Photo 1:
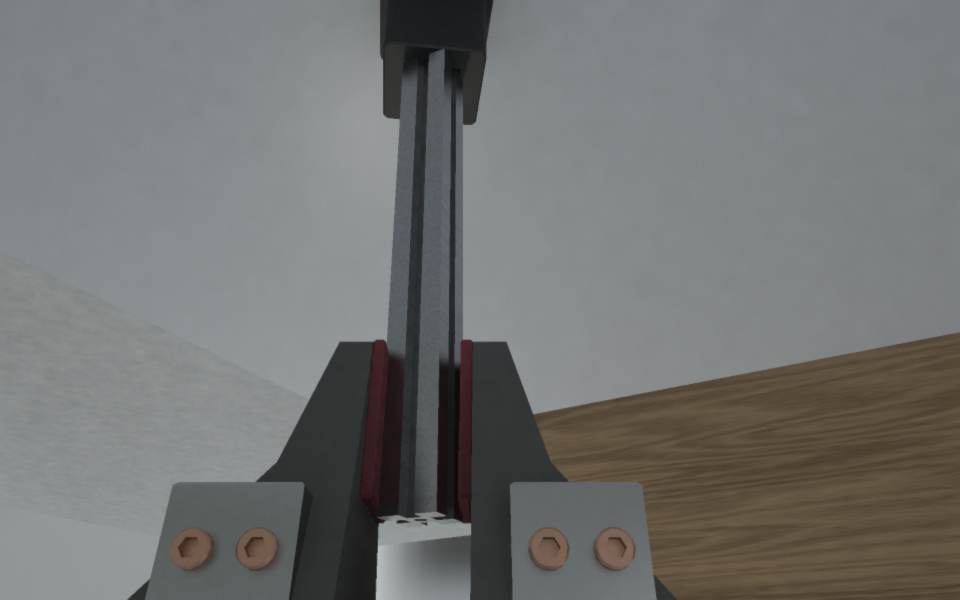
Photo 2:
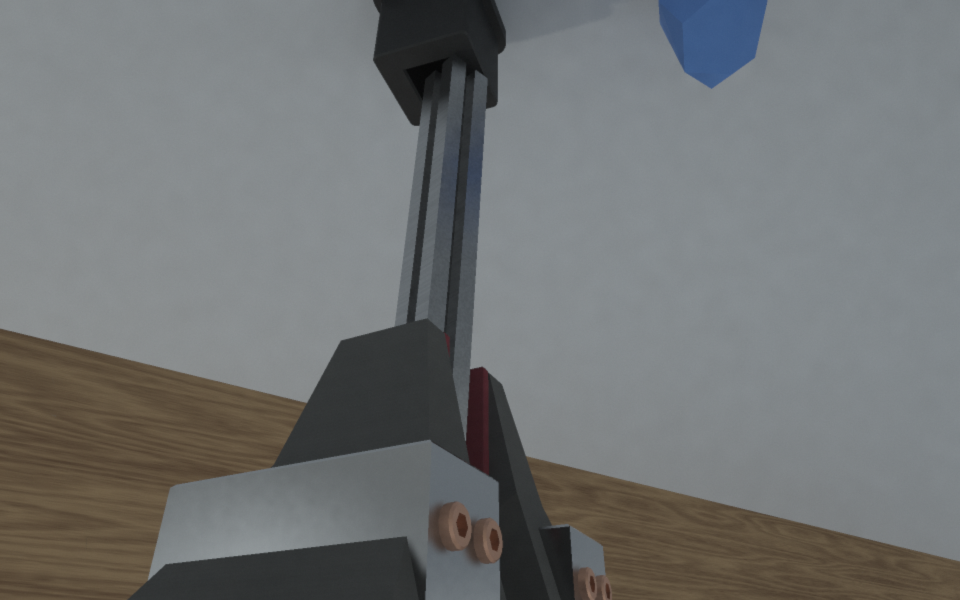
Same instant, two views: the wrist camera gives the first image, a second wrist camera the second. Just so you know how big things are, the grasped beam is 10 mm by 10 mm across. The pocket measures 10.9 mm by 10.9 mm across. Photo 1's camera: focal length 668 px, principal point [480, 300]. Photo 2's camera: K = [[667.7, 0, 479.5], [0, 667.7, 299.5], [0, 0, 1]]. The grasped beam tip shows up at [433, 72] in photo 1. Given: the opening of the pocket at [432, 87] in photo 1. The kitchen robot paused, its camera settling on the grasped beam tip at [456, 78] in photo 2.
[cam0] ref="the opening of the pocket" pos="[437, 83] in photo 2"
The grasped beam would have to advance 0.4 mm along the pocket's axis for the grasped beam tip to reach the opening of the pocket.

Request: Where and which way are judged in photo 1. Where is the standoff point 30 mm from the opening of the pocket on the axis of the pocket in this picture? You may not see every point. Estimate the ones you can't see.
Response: [428, 189]

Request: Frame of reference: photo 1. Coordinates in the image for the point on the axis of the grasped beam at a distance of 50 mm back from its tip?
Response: [428, 264]

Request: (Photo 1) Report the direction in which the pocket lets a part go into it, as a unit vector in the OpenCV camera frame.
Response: [-0.01, -0.87, 0.50]

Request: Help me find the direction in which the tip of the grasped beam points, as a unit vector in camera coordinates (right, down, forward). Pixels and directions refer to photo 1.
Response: [-0.01, -0.88, 0.47]

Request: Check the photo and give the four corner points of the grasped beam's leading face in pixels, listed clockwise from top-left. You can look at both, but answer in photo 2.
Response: [425, 79], [453, 53], [487, 78], [459, 102]

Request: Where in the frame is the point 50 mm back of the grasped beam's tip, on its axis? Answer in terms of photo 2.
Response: [439, 266]

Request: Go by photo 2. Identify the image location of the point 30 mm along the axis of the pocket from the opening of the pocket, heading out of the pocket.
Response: [429, 185]

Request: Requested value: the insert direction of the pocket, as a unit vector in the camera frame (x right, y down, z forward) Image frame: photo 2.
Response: [0.02, -0.86, 0.51]

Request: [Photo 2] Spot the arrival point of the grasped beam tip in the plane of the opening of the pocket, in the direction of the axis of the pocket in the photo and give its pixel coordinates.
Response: [456, 77]

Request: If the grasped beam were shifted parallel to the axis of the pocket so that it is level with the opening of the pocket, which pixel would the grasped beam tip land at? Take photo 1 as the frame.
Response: [433, 71]

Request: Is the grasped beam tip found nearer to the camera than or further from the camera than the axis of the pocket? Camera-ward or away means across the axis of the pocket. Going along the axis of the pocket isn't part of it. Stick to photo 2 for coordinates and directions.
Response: nearer

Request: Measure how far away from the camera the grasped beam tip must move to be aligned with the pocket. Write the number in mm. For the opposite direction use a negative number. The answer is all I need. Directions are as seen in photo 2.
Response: 2.0

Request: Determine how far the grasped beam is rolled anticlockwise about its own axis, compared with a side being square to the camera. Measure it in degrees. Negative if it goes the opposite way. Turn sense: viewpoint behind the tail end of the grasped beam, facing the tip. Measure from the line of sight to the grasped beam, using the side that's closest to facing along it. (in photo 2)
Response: -36

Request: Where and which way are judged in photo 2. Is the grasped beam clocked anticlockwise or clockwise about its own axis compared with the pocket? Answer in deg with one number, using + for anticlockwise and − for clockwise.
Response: 29

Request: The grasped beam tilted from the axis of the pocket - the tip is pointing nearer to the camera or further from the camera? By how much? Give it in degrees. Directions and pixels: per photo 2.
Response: nearer, 1°

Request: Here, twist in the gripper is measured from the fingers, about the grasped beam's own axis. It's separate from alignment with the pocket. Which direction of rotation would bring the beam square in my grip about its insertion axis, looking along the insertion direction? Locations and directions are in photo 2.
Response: Clockwise

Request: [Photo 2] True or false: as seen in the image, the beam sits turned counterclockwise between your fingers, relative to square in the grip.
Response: True

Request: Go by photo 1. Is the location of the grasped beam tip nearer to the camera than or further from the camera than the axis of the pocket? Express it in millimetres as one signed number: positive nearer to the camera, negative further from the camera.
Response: 4.7

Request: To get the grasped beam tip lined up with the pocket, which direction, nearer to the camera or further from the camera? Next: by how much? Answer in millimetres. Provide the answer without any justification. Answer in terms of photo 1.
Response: further, 4.7 mm
